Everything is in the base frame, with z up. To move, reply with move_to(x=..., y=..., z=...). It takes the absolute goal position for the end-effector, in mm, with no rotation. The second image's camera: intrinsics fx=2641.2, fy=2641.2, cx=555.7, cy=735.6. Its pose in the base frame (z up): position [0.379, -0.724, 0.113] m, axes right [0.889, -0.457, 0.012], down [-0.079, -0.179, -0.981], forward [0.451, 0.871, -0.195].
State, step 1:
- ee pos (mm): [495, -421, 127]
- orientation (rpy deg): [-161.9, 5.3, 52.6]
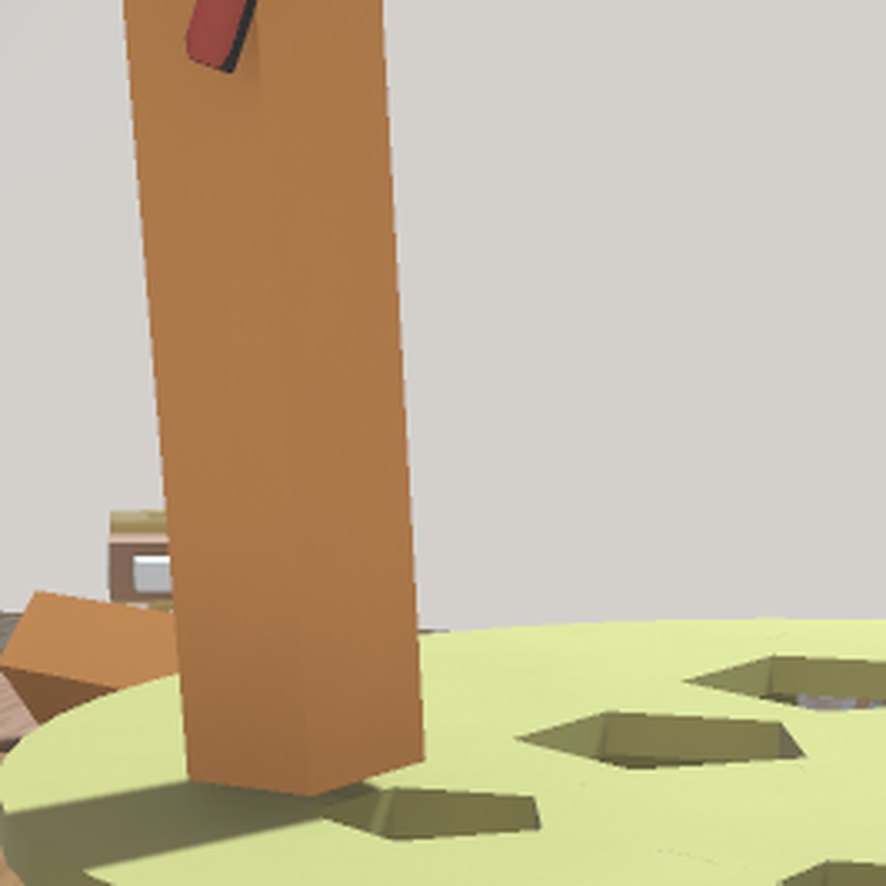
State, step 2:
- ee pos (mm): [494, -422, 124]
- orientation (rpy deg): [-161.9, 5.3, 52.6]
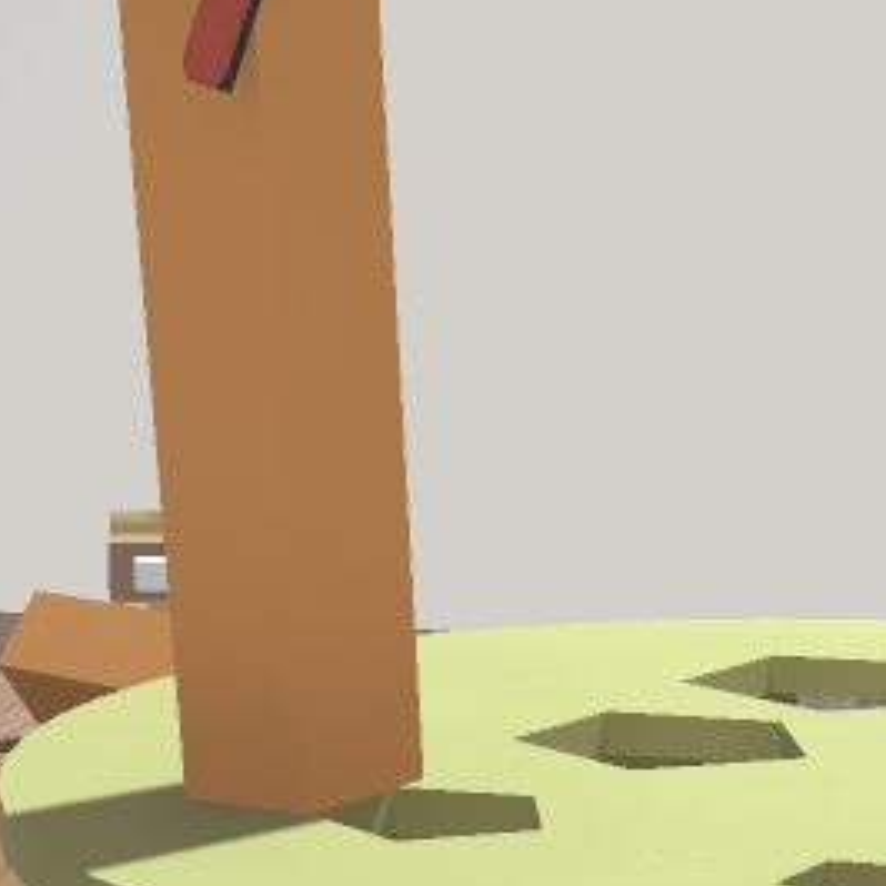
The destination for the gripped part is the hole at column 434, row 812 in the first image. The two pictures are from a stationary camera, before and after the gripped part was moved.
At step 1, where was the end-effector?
[495, -421, 127]

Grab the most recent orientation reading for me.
[-161.9, 5.3, 52.6]

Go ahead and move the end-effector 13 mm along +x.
move_to(x=507, y=-422, z=124)
